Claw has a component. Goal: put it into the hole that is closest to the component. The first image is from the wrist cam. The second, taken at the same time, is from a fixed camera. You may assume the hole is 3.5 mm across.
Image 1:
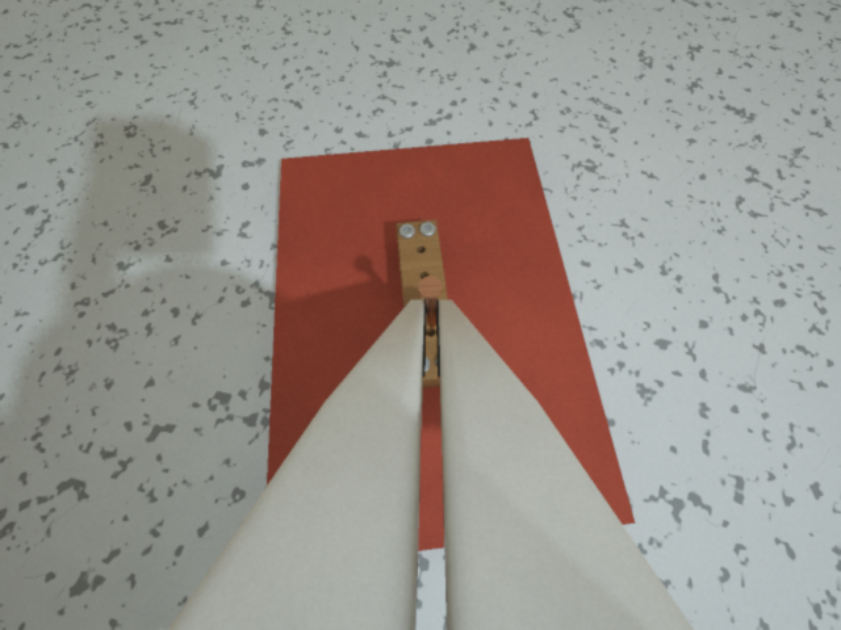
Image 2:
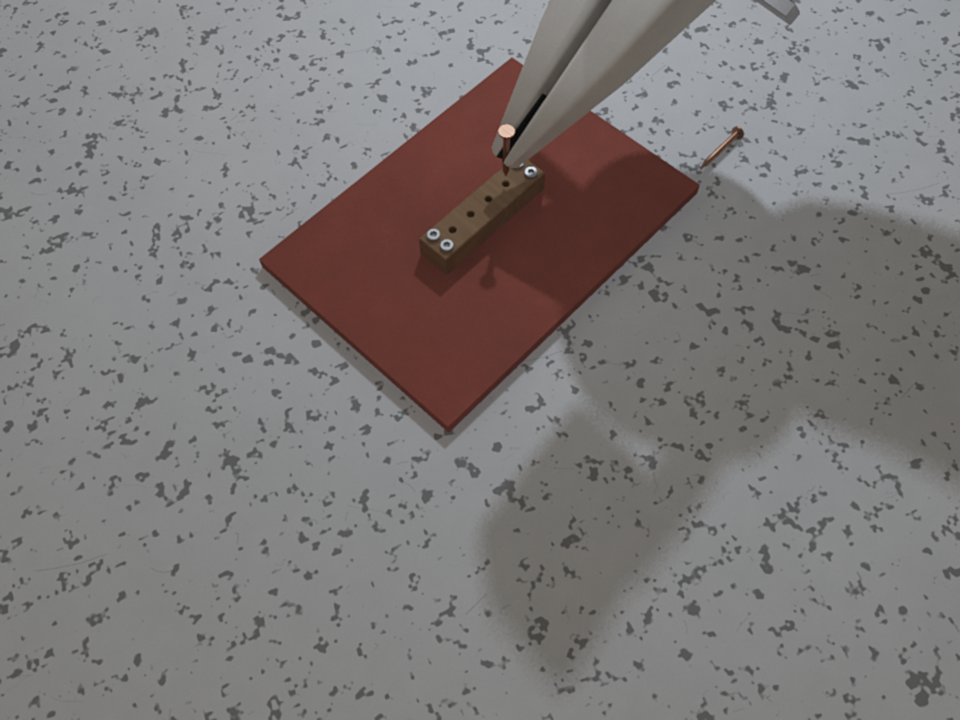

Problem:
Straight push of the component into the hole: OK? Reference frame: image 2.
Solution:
Not yet. Shift the component 0.7 mm toward the camera. Then guide it straight in.

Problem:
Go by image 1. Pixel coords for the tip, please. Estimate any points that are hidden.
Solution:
(432,328)

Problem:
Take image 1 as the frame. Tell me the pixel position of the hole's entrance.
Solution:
(430,331)

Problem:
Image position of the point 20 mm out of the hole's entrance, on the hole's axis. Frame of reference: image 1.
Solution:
(430,310)

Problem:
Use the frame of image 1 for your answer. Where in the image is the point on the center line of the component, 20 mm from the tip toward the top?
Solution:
(431,304)

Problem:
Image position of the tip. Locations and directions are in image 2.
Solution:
(505,176)

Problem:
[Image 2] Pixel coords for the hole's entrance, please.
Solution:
(505,183)

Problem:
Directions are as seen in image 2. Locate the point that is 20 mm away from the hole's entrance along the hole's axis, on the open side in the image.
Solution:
(506,155)

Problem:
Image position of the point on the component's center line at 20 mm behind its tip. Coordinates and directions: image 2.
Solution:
(506,148)

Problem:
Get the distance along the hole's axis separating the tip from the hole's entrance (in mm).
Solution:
4.7

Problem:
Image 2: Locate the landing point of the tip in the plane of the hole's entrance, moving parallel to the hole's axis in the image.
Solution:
(505,182)

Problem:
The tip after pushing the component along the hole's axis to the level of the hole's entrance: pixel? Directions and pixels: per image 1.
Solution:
(432,332)
